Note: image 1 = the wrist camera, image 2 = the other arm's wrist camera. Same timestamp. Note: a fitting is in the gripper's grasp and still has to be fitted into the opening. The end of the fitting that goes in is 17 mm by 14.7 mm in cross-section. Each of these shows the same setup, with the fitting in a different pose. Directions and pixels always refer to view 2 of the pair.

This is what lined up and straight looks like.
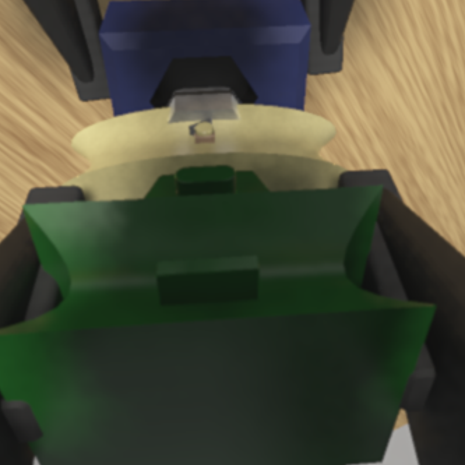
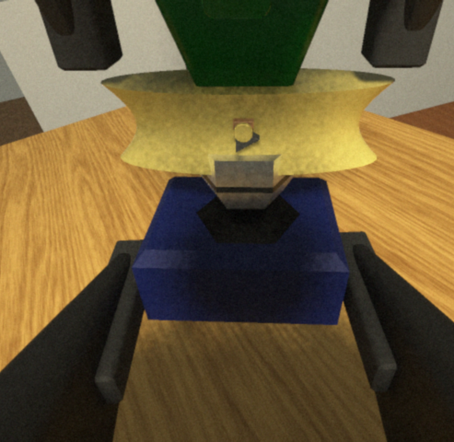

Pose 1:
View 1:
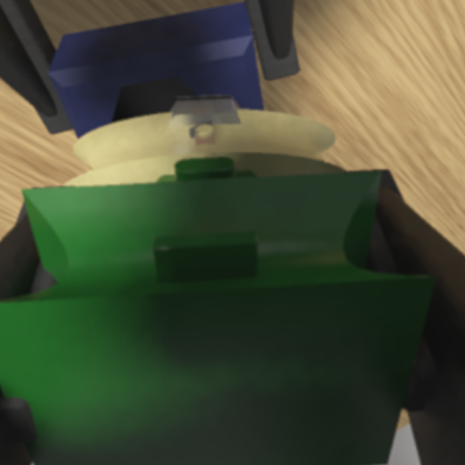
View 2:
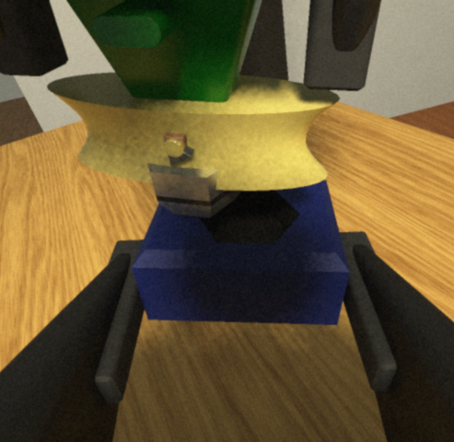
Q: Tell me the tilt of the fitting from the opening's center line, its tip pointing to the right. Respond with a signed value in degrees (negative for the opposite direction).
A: 1
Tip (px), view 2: (201, 195)

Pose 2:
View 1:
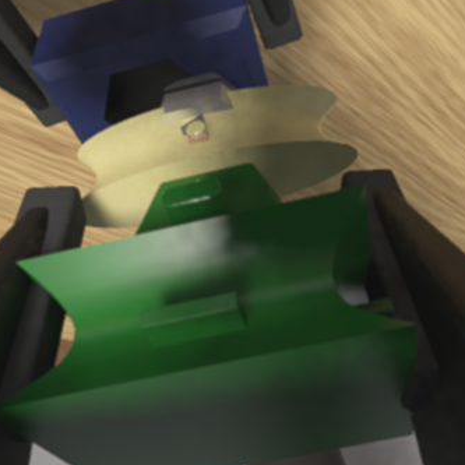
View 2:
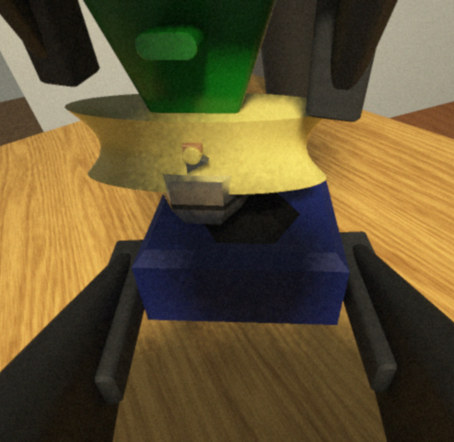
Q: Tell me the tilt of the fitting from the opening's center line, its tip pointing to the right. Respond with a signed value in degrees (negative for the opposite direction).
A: 0
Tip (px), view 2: (207, 205)

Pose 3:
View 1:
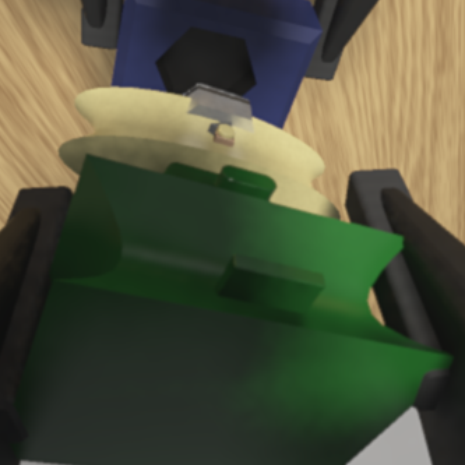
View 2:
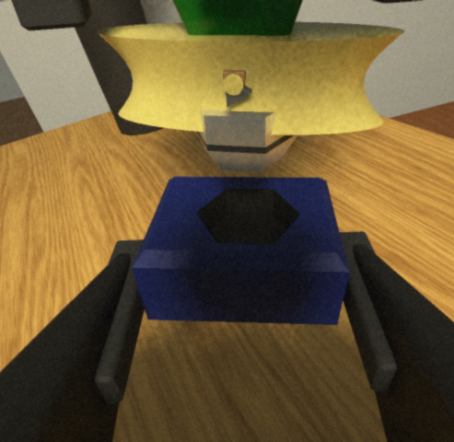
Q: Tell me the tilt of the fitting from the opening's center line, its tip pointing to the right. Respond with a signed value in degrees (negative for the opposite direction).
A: 1
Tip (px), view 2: (245, 155)
